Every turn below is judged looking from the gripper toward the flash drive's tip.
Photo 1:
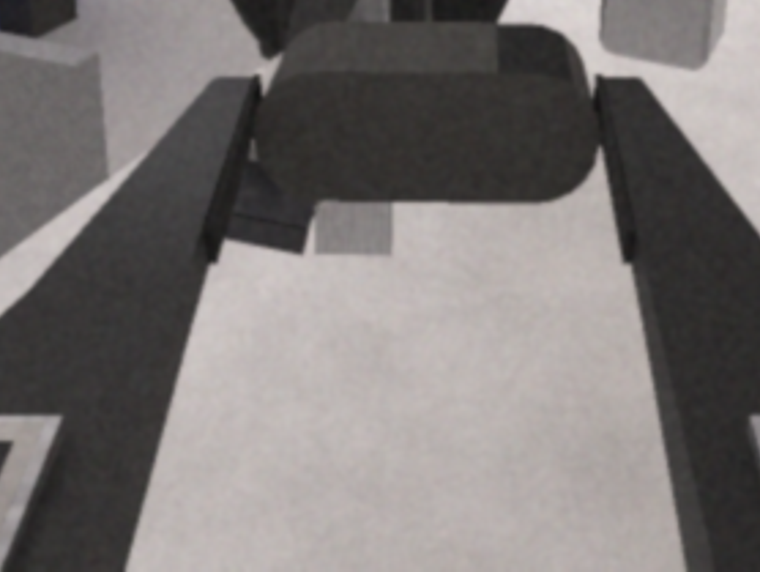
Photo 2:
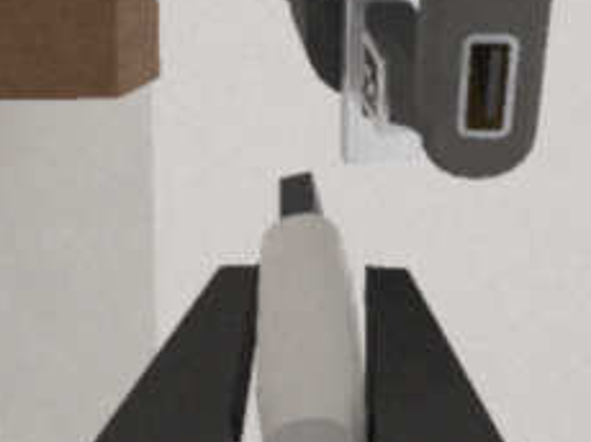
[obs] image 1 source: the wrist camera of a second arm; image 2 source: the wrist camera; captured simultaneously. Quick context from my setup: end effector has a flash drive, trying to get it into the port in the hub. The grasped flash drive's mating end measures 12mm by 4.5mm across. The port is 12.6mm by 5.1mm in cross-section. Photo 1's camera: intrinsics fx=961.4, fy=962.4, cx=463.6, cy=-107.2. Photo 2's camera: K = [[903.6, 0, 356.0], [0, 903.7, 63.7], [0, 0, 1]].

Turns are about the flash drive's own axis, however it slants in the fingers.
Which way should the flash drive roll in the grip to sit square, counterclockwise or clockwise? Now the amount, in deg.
Clockwise, 13°

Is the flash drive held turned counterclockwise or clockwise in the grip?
Counterclockwise

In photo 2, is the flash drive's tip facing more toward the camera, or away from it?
Away
